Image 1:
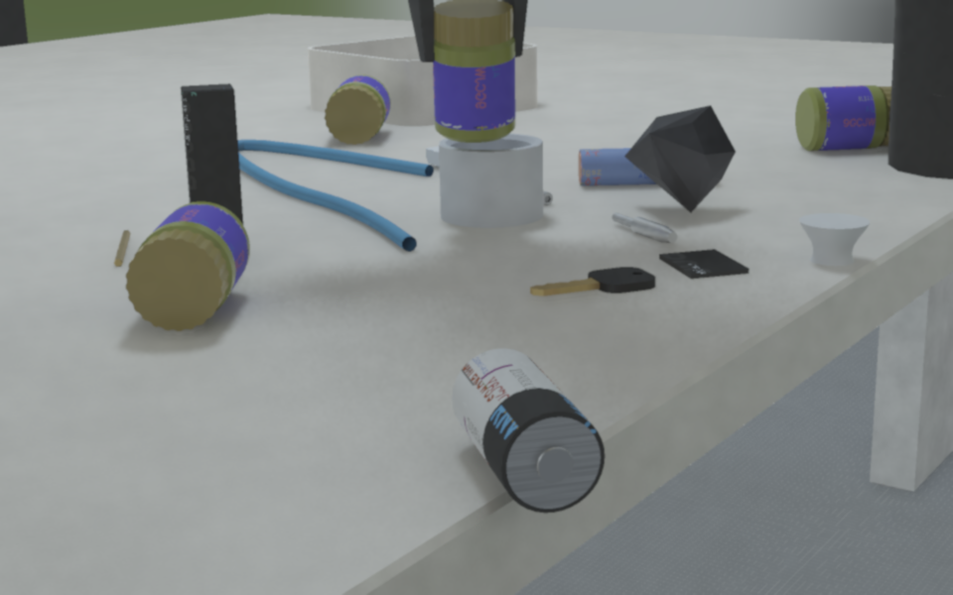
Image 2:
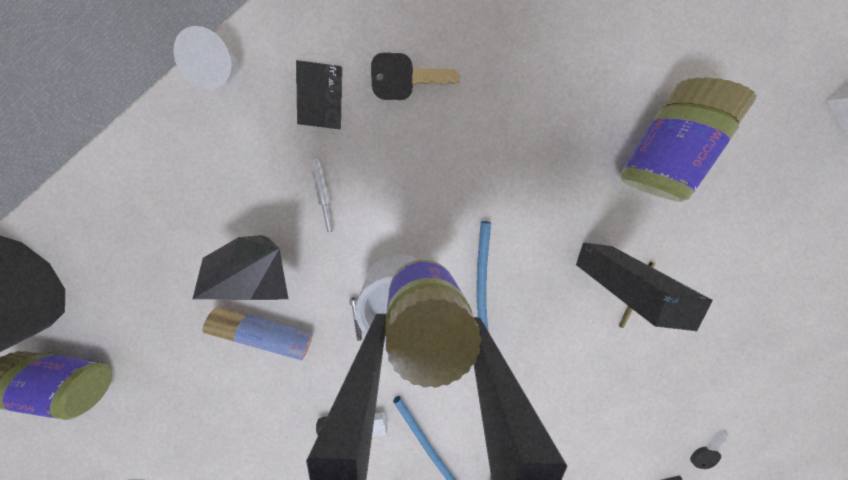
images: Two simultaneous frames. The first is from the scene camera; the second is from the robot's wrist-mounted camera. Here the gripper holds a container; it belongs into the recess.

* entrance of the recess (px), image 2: [396, 313]
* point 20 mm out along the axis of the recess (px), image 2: [393, 335]
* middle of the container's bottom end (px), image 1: [475, 130]
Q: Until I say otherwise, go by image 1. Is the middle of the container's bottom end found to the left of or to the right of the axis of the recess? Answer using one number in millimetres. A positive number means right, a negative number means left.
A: -6.7
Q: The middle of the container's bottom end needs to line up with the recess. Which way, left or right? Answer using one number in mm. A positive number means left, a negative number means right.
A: -6.7
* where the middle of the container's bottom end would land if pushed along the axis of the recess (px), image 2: [422, 282]
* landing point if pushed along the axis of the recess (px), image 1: [475, 151]
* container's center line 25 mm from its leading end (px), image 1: [474, 74]
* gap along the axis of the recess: 9.0 mm
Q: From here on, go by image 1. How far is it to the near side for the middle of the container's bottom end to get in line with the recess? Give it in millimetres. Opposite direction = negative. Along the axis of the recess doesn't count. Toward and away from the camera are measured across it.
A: -23.5
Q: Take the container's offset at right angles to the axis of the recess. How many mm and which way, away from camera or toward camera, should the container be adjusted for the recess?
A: 23.5 mm away from the camera.
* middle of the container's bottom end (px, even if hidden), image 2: [422, 290]
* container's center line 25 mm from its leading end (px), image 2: [426, 310]
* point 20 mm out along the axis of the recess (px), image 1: [490, 97]
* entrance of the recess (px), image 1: [490, 141]
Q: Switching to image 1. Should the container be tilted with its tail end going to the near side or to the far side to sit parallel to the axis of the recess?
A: far side
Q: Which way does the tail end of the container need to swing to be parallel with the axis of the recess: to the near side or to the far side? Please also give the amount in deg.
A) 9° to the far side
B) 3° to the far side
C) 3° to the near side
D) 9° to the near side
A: A
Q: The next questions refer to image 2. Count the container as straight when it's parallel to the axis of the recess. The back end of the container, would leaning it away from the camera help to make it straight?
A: Yes
